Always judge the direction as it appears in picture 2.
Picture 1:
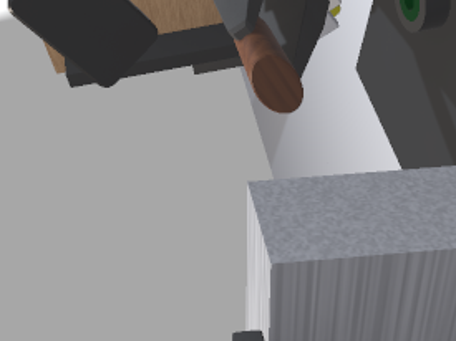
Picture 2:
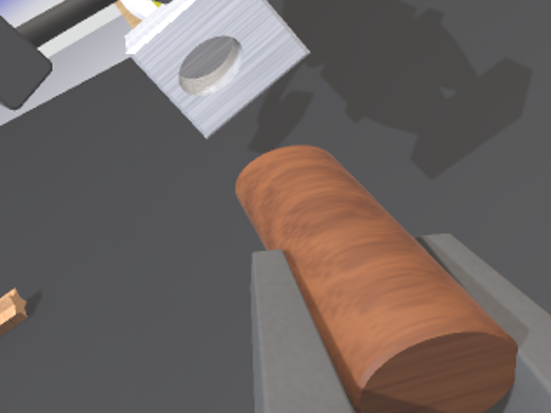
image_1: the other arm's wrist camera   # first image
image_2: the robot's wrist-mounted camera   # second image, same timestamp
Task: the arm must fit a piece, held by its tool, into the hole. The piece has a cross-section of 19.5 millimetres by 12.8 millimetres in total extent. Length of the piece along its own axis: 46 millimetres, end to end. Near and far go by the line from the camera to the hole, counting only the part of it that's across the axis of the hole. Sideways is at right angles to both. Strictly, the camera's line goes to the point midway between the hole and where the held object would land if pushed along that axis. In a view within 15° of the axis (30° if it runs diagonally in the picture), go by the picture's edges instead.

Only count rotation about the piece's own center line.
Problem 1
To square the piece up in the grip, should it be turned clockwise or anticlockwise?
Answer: clockwise
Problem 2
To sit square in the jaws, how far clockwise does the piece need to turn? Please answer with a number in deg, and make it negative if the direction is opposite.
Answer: 6
